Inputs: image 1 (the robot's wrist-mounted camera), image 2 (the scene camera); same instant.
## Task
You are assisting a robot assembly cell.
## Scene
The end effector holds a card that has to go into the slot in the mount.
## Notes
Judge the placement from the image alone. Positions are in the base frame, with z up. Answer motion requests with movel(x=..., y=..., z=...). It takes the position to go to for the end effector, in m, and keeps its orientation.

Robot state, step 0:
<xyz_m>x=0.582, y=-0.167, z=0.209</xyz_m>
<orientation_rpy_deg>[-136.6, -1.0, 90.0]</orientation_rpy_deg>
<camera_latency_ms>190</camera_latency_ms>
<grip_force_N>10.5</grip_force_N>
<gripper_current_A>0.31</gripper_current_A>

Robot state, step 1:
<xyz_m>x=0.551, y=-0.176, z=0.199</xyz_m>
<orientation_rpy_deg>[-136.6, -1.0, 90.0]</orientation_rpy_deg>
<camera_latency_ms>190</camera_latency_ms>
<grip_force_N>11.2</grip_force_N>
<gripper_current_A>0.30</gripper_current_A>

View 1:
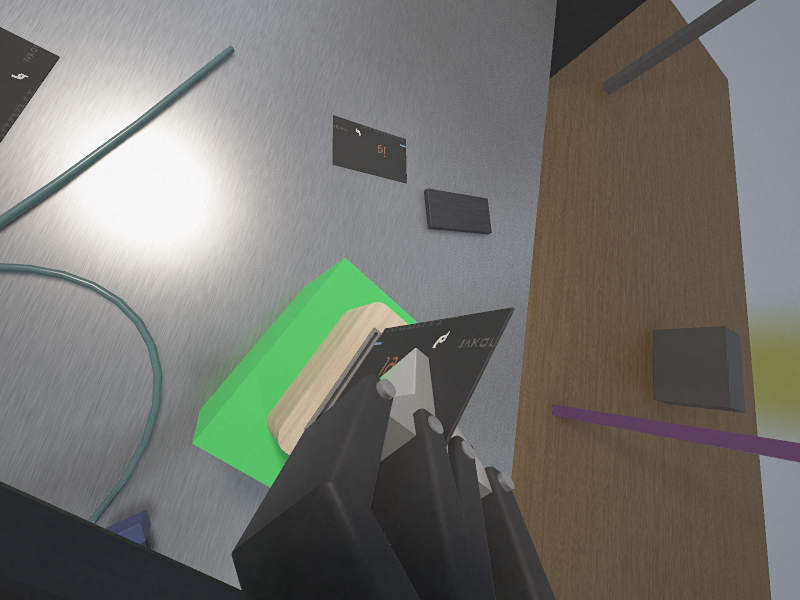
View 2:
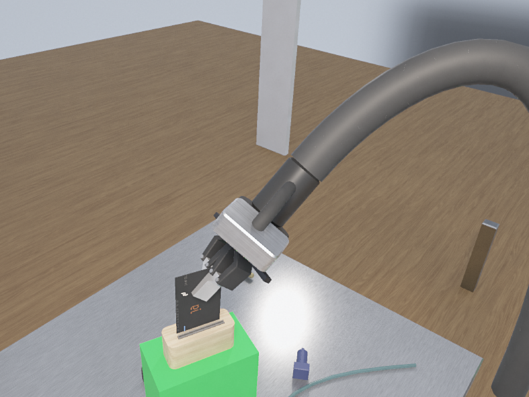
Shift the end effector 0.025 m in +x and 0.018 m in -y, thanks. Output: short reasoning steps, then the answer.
Now at x=0.551, y=-0.176, z=0.199
Move by x=0.025, y=-0.018, z=0.000
x: 0.551 + 0.025 = 0.576
y: -0.176 - 0.018 = -0.194
z: 0.199 + 0.000 = 0.199
=> movel(x=0.576, y=-0.194, z=0.199)
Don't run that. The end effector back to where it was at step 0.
movel(x=0.582, y=-0.167, z=0.209)
